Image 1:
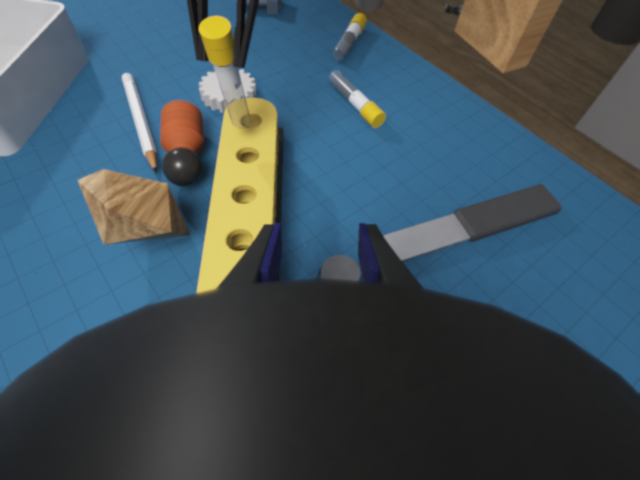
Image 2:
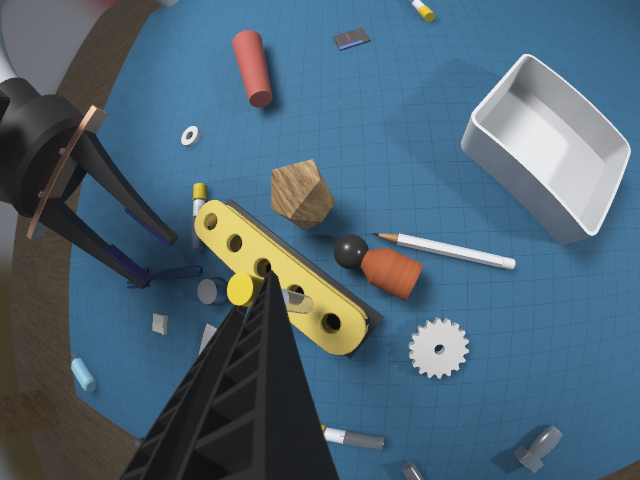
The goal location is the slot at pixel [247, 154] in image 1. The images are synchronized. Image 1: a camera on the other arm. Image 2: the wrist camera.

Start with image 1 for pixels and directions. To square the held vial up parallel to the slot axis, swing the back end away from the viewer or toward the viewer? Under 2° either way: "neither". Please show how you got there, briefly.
If it were straight, the held vial would be seen about 50° from end-on
It's seen about 40° from end-on
Its back end leans 50 - 40 = 10° toward the viewer, so its leading end points away from the viewer
So: away
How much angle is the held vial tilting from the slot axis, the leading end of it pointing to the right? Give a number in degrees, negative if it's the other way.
5
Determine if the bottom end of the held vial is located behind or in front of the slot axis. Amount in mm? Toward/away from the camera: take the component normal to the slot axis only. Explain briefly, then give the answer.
Image 1: leading end at (241, 121), slot at (247, 154)
Image 2: leading end at (305, 304), slot at (294, 295)
Let g be the gap along the axis, d the offset away from image 1's camera, and s the offset to the right in image 1
s ≈ -0.8 mm
In image 1 it looks 17.4 mm out along the axis: 0.71 g + 0.7 d = 17.4
In image 2 it looks -5.6 mm out along the axis: 0.36 g - 0.79 d + 0.51 s = -5.6
Solving: g = 12.4 mm, d = 12.2 mm
So: 12.2 mm behind
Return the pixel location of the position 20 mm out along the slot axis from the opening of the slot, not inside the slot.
(243, 125)
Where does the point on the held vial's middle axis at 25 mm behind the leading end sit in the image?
(231, 87)
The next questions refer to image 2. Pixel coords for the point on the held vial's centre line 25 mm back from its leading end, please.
(282, 299)
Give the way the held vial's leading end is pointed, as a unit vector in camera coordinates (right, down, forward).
[0.38, 0.30, 0.87]
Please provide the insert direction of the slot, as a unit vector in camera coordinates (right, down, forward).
[0.27, 0.16, 0.95]
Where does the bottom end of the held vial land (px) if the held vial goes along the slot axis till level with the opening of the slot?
(312, 303)
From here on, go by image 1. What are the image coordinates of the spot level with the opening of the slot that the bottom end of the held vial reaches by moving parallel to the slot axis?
(243, 139)
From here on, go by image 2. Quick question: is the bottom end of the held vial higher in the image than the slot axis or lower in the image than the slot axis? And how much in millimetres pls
6.4 mm lower
